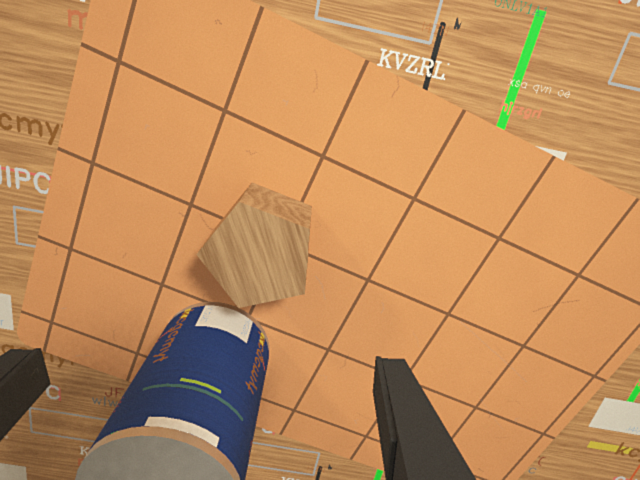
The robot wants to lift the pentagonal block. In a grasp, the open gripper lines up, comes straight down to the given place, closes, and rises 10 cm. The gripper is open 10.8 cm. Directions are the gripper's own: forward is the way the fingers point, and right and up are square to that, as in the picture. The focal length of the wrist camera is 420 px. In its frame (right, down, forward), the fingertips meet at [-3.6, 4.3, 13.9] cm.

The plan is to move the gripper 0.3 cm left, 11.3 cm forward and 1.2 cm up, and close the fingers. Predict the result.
It's held firmly, and lifts cleanly.

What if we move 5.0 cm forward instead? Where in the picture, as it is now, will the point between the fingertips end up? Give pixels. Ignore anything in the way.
[239, 294]

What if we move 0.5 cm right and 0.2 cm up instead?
[224, 365]

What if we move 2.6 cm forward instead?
[227, 325]

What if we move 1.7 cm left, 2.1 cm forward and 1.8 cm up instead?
[173, 290]

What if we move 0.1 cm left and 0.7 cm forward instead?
[212, 355]

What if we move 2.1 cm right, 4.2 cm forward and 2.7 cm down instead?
[286, 358]

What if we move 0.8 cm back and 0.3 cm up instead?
[203, 377]
